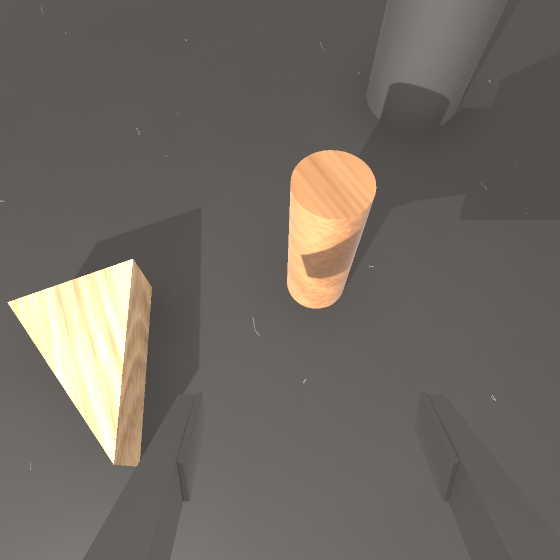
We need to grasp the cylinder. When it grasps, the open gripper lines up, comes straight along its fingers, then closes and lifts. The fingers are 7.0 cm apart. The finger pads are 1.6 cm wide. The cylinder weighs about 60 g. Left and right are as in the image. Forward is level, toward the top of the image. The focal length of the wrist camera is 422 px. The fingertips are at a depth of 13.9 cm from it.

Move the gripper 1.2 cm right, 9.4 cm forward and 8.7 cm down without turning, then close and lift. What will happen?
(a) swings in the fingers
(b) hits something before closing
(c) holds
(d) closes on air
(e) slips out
c

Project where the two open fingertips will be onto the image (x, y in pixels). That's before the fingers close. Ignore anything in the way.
(259, 271) and (373, 271)

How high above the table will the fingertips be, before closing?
1.2 cm

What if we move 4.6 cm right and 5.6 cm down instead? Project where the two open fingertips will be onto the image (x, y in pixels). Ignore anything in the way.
(326, 428) and (482, 428)

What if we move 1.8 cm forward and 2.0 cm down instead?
(215, 370) and (395, 370)
